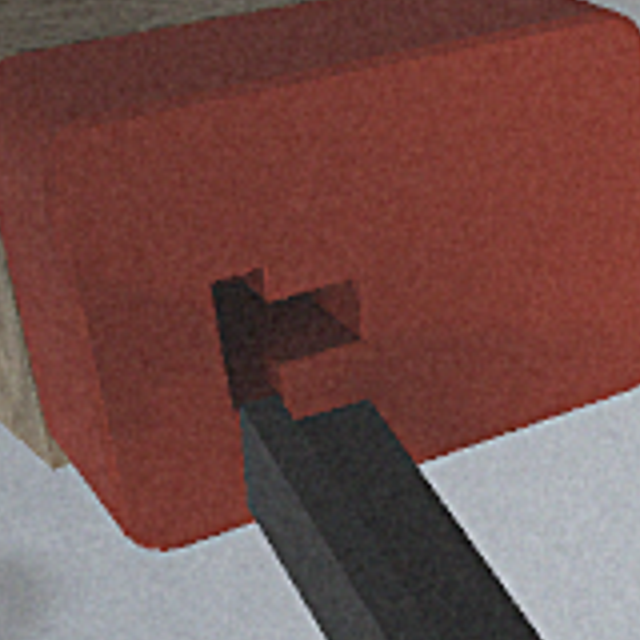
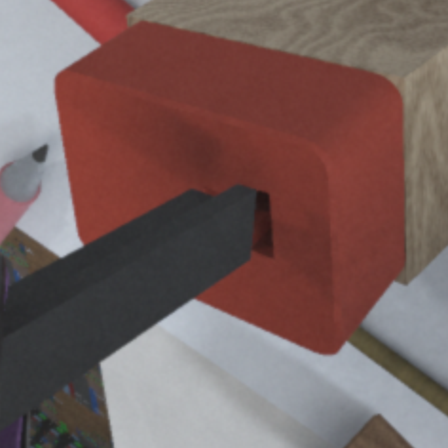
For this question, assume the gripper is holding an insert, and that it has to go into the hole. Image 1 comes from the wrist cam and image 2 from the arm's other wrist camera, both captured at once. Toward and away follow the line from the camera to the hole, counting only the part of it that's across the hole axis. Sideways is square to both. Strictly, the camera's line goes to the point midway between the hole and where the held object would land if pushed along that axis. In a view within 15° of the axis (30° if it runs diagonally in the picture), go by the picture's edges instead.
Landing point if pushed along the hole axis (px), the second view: x=249, y=188
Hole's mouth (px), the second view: x=236, y=215
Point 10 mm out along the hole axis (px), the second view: x=205, y=245
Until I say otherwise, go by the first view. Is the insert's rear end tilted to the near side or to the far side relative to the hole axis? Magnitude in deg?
11 degrees to the far side
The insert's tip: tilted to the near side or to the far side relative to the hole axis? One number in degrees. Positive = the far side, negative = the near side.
-11
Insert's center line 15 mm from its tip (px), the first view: x=368, y=529
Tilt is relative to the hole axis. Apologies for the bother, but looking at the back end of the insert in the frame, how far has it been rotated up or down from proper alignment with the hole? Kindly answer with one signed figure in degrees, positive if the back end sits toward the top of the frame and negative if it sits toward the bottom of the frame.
-9°
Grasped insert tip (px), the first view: x=304, y=432
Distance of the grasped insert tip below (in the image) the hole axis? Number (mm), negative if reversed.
6.5
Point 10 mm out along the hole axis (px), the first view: x=333, y=364
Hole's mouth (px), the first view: x=293, y=329
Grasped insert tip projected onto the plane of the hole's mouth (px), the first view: x=272, y=402
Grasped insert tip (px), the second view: x=223, y=211
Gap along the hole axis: 8.1 mm
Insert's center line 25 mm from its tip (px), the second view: x=135, y=263
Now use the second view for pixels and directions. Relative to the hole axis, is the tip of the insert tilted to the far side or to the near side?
Far side
